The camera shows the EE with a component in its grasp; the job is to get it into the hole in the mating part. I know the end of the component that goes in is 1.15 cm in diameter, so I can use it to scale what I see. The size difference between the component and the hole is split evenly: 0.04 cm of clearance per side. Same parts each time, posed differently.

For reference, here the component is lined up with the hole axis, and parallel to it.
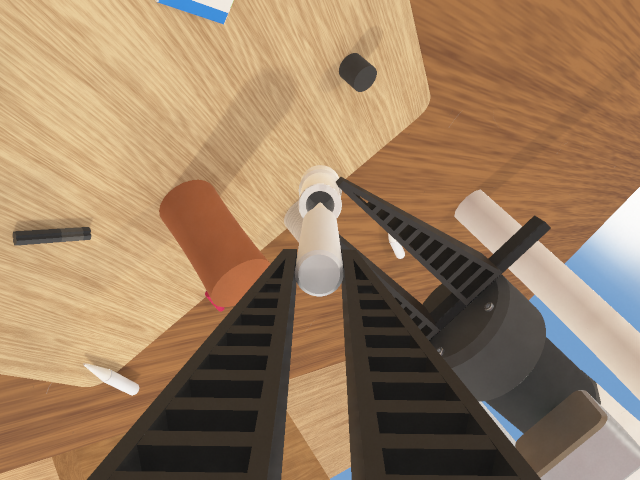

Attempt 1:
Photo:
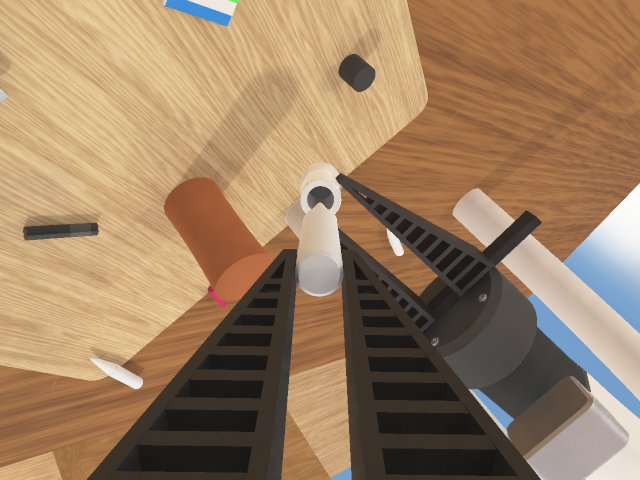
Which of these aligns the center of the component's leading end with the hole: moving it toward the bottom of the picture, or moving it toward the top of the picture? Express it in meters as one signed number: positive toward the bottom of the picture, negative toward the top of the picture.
-0.0003
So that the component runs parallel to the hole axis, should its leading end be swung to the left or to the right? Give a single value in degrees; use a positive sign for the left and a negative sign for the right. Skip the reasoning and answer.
0.0
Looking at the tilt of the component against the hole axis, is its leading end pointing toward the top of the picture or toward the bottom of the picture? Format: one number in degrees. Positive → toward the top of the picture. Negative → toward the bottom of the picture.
0.0
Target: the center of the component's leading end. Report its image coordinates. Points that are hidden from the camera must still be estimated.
[320, 205]
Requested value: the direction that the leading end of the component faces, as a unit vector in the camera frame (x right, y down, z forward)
[0.00, -0.25, 0.97]
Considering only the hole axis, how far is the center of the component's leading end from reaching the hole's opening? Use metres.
Hard to tell from nearly end-on: roughly 0.0000 to 0.0250 m. A look from the side would help.
